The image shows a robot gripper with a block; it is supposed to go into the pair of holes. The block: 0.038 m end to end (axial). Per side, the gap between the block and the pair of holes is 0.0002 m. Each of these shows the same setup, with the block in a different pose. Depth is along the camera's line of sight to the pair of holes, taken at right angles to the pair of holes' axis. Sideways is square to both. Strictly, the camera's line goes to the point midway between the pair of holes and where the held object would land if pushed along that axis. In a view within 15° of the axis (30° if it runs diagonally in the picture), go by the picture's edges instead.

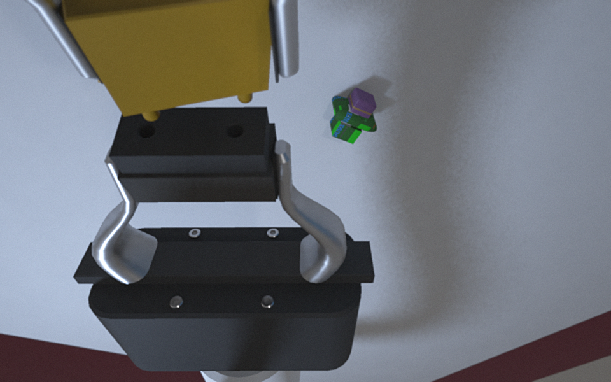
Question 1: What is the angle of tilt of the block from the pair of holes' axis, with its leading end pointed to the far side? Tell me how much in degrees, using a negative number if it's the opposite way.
+12

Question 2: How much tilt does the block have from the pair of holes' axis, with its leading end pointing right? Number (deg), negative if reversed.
-3

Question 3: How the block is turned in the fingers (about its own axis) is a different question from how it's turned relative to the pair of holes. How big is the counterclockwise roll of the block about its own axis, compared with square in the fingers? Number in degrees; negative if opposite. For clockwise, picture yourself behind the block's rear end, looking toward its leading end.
+17

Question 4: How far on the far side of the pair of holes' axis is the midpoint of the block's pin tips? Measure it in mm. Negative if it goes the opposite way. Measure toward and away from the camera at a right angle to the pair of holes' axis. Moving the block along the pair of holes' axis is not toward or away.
+1

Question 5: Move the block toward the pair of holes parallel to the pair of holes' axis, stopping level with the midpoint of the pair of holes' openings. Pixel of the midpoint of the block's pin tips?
(205, 121)

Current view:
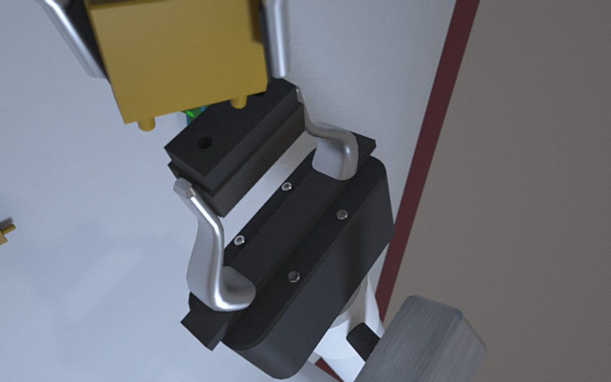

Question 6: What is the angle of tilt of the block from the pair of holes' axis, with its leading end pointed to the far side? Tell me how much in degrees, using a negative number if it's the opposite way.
+6

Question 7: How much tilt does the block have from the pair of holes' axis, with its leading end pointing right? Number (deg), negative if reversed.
-14

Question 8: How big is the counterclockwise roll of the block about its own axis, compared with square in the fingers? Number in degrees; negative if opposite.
+28

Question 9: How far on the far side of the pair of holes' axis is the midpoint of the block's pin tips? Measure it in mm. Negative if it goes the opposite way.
-7

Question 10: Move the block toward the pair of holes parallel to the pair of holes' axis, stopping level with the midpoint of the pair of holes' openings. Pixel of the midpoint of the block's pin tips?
(207, 142)

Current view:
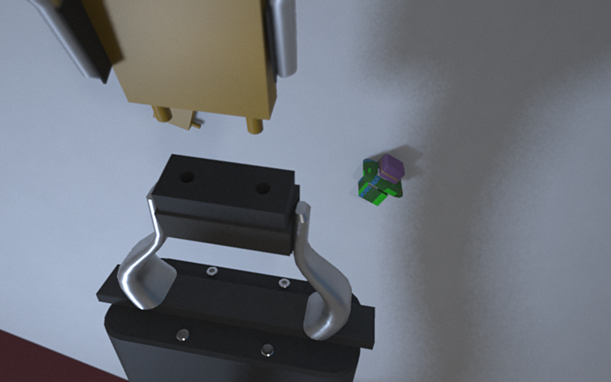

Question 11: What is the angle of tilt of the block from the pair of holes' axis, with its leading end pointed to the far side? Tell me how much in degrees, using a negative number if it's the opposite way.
0

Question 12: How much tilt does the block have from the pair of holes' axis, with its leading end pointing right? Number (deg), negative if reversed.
0

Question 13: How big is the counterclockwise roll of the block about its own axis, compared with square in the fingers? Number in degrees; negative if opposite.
-9

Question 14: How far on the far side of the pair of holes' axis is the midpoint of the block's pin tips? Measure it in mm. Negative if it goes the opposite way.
0

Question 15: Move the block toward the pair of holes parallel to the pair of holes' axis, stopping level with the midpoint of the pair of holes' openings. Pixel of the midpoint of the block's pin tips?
(224, 182)

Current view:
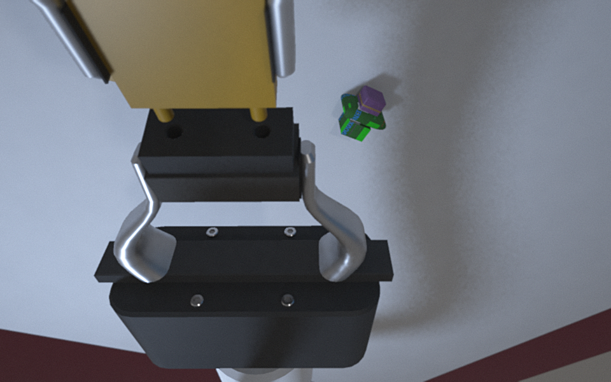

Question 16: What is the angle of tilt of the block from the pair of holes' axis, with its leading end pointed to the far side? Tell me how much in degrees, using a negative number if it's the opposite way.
0

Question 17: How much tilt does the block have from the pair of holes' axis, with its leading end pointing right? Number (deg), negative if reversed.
0

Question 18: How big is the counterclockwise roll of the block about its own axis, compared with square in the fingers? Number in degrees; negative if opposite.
0

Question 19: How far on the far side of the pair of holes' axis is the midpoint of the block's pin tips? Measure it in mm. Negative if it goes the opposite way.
0

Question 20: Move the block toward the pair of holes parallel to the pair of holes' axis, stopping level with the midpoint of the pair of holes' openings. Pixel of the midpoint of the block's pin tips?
(218, 131)

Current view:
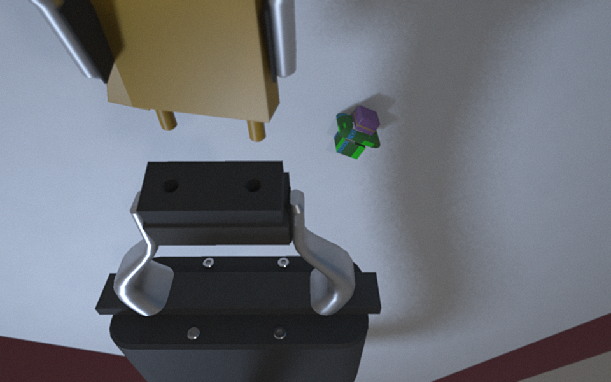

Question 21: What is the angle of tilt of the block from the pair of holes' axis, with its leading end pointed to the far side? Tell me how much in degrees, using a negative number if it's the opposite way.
-16

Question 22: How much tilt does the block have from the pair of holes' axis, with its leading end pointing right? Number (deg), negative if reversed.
-5

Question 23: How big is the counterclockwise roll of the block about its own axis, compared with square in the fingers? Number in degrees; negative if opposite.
-14

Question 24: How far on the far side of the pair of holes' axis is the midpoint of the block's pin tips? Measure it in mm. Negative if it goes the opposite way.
+2

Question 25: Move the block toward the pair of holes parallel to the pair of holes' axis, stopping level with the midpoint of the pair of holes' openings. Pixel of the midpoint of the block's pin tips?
(227, 172)
